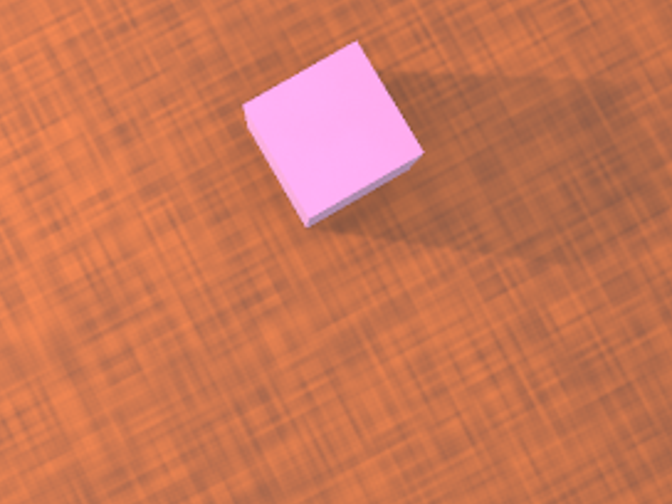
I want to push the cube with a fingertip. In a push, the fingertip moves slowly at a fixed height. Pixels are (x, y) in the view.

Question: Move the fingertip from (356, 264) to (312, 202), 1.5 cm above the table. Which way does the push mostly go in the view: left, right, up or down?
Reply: up

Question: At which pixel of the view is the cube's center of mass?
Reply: (330, 139)

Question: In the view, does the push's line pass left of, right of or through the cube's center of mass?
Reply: Left of it

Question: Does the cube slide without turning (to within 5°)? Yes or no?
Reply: No
